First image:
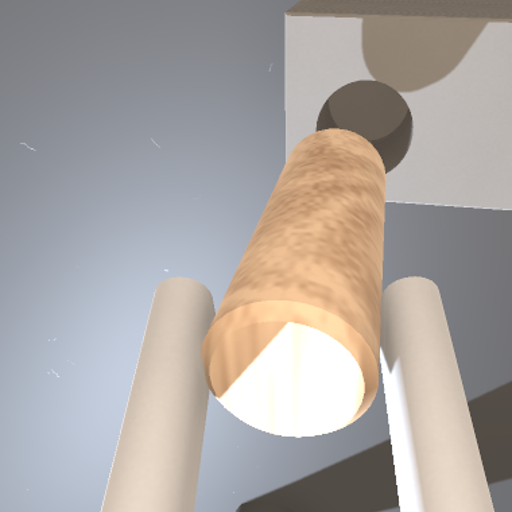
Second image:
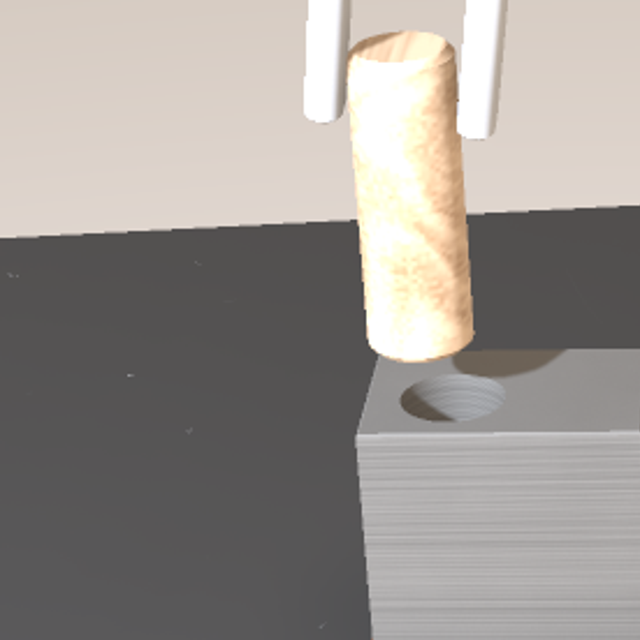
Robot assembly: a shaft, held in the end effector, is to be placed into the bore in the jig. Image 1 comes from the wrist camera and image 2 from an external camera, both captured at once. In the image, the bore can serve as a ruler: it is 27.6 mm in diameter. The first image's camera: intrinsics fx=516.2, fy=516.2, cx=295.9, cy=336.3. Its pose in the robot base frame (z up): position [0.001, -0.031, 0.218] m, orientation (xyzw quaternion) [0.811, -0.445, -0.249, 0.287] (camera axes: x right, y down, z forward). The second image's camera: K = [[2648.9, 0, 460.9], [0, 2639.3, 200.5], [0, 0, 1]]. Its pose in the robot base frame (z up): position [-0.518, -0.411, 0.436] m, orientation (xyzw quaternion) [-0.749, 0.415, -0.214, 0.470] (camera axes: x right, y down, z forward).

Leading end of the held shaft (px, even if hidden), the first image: (334, 178)
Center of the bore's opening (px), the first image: (363, 132)
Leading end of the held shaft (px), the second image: (421, 343)
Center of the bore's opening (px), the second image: (453, 397)
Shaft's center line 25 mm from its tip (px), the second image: (414, 253)
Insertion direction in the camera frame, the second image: [0.06, 0.92, 0.38]
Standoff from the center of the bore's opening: 19.0 mm
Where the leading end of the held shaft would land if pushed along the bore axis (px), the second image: (426, 409)
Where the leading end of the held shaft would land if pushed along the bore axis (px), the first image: (340, 154)
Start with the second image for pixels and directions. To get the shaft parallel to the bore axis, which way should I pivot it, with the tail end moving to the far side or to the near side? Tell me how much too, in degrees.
0°
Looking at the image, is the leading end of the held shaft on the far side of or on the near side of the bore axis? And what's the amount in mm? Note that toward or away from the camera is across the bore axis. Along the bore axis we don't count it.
5.7 mm to the near side
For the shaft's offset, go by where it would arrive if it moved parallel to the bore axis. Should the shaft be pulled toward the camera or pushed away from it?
pushed
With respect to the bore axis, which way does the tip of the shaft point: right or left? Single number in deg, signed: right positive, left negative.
0
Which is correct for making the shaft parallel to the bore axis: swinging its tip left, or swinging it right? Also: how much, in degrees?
0°
